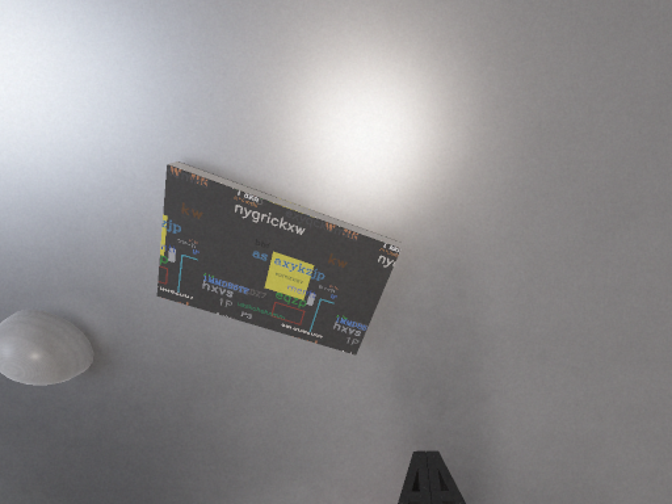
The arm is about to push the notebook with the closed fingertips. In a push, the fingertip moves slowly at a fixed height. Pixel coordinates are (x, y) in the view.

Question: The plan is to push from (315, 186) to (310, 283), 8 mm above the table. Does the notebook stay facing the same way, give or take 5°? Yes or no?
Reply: No

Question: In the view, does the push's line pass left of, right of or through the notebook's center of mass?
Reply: Right of it

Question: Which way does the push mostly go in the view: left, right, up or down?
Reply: down
